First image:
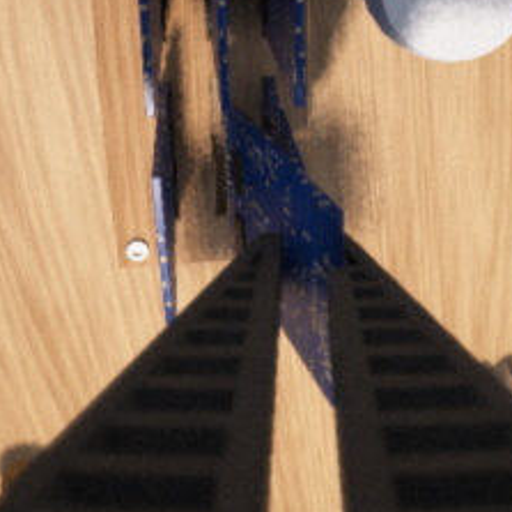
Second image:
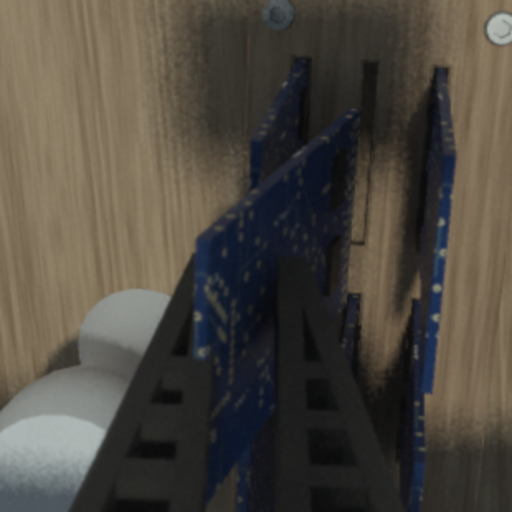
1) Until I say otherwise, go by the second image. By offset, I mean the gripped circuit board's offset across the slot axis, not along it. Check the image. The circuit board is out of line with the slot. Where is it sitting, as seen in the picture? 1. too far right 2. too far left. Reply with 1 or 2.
2
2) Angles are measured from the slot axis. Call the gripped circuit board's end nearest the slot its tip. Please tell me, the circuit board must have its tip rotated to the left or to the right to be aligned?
To the left.
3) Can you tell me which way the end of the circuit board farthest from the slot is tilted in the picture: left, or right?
Left
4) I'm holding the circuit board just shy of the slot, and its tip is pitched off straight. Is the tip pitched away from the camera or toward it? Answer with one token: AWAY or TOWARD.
TOWARD
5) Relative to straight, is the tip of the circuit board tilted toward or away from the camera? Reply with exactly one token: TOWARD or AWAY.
TOWARD
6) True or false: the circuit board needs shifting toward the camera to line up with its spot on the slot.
True
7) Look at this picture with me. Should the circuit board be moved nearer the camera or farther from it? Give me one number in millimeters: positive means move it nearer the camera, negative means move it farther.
+2.7 mm
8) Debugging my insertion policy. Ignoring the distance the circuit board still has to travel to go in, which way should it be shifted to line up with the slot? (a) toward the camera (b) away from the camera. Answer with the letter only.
a
